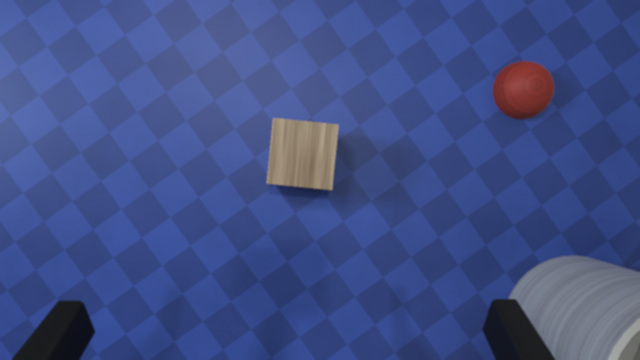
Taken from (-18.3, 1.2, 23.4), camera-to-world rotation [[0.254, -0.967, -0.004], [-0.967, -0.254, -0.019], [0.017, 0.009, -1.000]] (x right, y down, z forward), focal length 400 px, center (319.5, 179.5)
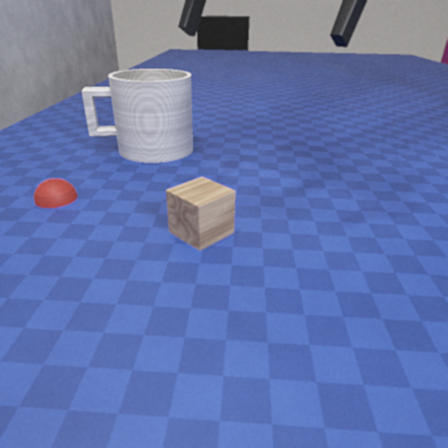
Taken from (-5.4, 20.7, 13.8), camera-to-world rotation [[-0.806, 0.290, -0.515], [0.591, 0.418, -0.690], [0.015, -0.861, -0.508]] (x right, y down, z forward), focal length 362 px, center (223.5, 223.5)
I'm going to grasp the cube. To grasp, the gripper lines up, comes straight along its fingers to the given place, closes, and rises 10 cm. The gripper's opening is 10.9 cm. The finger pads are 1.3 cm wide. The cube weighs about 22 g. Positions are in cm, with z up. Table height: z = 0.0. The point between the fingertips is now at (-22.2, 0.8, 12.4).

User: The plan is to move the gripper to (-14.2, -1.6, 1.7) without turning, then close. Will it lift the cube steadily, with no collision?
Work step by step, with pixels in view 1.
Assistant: Open fingertips: (281, 115) and (481, 116)
Their height above the table: 1.7 cm
Way in: a finger hits the cube at (270, 144).
Answer: No.

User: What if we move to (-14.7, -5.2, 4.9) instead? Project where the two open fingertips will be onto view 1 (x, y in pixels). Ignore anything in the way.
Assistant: (348, 136) and (581, 137)

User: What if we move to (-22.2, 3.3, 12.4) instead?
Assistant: (2, 295) and (401, 294)
